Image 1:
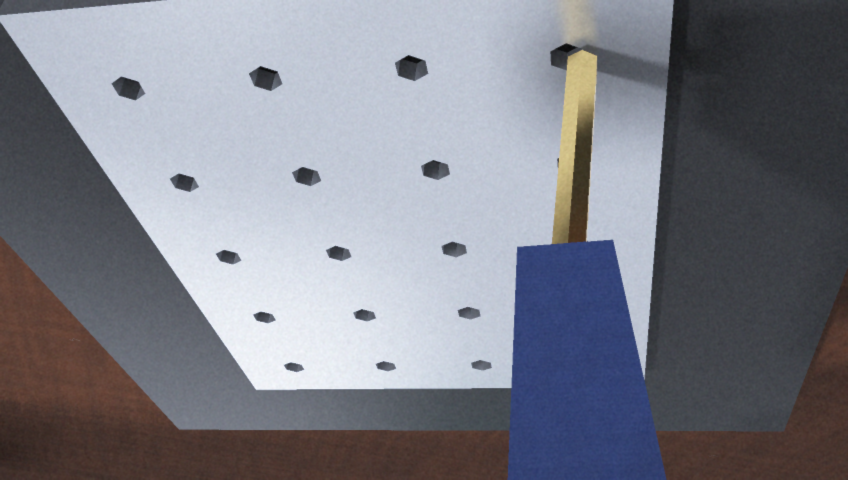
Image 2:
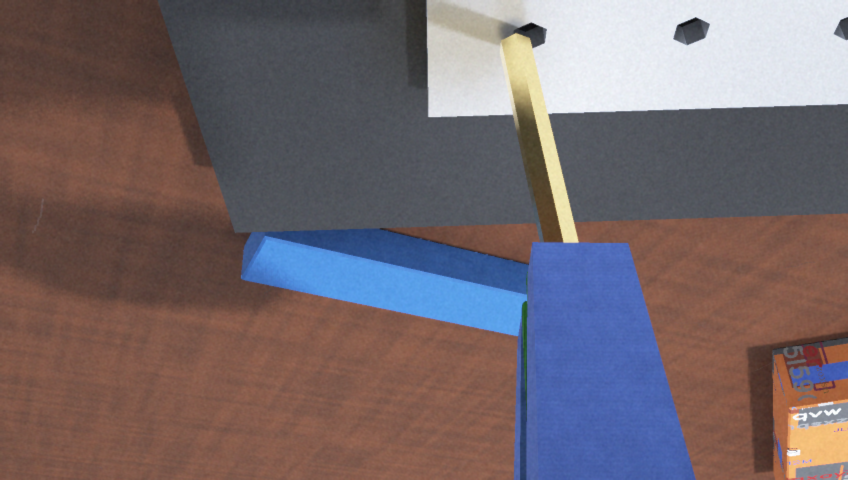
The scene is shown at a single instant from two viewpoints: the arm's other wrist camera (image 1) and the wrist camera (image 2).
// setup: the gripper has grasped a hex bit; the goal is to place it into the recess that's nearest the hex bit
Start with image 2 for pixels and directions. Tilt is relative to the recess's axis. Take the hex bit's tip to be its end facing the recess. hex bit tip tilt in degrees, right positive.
-4

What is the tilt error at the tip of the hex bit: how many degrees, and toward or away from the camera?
2° toward the camera

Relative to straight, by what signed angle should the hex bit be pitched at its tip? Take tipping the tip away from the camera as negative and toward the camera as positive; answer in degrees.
-2°

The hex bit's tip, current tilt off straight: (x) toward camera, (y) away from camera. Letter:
x

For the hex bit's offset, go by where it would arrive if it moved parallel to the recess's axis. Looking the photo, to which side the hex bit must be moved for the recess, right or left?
Right
